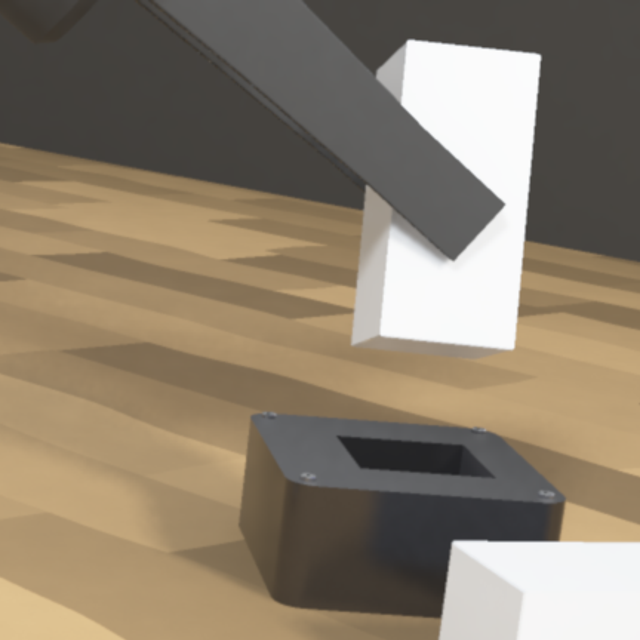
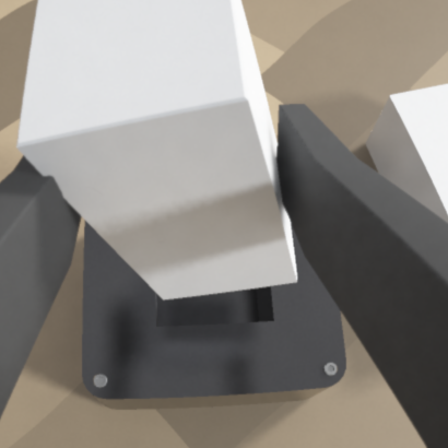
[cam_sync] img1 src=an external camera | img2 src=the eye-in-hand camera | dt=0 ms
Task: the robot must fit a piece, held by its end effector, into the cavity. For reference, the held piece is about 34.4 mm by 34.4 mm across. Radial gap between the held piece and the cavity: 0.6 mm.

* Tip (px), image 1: [429, 348]
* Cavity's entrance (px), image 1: [413, 456]
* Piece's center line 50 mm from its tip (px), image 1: [447, 160]
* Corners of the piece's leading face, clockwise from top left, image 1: [351, 346], [380, 336], [513, 350], [475, 359]
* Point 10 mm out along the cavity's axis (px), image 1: [418, 420]
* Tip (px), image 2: [224, 230]
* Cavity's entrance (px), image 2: [212, 268]
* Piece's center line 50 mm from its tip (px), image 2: [172, 125]
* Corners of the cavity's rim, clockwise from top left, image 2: [153, 218], [263, 214], [274, 321], [156, 326]
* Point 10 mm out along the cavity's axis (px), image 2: [214, 257]
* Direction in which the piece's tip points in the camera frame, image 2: [0.30, 0.45, 0.84]
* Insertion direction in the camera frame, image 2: [0.02, 0.45, 0.89]
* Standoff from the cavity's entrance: 30 mm
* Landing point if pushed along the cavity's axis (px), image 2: [216, 267]
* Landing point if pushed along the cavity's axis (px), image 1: [415, 457]
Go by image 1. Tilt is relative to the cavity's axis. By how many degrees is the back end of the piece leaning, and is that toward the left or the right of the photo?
2°, toward the left.
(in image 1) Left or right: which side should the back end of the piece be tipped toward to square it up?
Right
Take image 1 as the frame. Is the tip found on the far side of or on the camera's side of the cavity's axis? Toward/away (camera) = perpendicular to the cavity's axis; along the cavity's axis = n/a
Camera's side
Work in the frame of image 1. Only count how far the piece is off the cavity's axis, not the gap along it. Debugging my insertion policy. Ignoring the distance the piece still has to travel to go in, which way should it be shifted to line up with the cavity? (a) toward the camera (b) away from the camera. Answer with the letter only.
b
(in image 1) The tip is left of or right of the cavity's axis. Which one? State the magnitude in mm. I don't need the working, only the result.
0 mm
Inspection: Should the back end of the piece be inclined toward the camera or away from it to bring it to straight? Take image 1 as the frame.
The back end should be inclined 16° toward the camera.
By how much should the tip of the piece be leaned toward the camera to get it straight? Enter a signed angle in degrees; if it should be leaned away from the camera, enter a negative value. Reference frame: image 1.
-16°
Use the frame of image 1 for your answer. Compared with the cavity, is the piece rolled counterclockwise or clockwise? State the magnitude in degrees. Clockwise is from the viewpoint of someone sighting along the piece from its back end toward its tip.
0 degrees
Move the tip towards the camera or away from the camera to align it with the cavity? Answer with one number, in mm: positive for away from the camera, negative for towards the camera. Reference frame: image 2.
-1
